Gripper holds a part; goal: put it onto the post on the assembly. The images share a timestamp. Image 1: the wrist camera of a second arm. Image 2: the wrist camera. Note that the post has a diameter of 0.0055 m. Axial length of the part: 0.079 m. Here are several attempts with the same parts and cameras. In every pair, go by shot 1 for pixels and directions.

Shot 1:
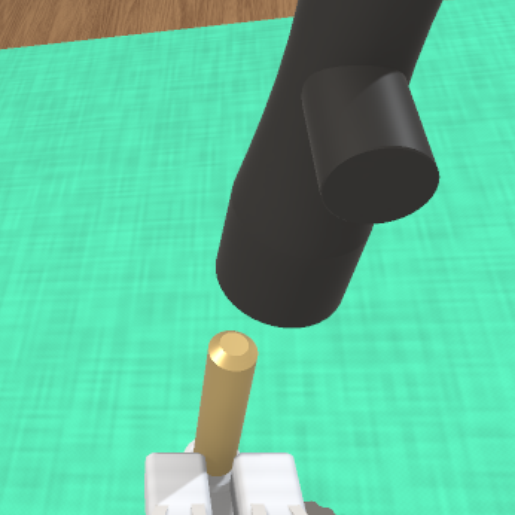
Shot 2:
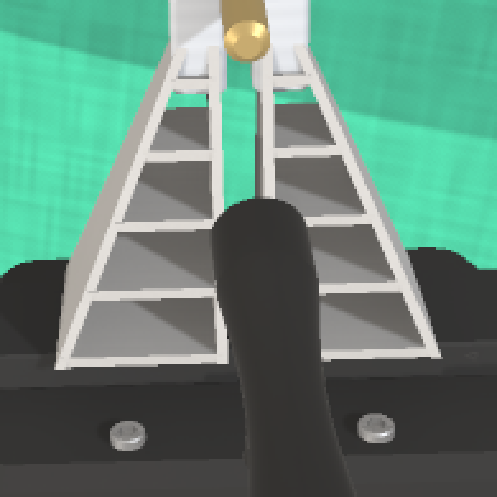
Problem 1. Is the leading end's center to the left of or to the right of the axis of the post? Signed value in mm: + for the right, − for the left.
+3
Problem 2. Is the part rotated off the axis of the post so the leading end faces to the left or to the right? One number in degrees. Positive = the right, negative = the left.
-3
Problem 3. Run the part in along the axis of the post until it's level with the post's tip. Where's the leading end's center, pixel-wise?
(245, 430)
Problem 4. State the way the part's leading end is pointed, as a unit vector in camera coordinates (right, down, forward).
[-0.03, 0.71, 0.70]

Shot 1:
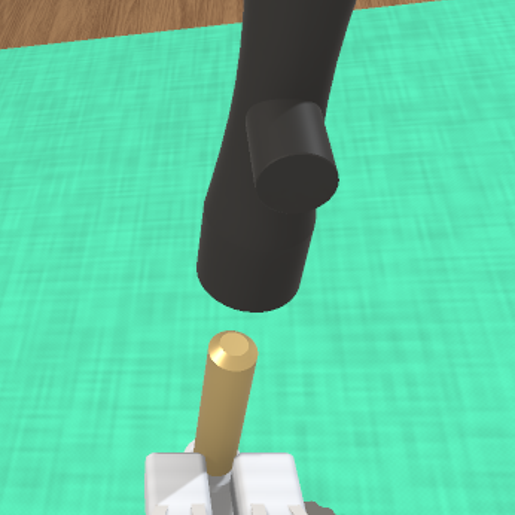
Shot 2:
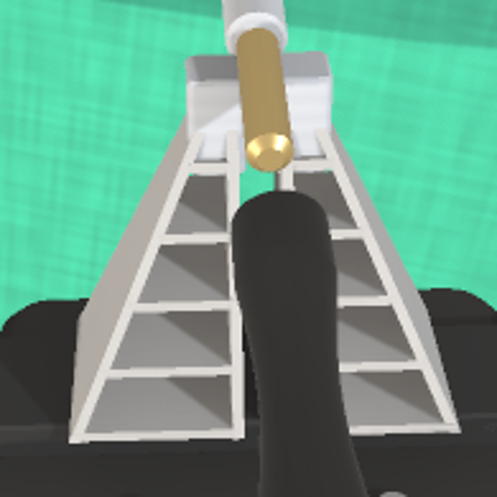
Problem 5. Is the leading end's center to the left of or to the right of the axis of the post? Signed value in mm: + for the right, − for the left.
0
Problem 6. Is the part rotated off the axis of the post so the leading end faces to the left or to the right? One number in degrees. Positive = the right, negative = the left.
0
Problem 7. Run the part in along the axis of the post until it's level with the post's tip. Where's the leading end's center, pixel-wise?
(235, 344)
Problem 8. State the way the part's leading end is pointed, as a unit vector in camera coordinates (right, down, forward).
[0.00, 0.76, 0.65]
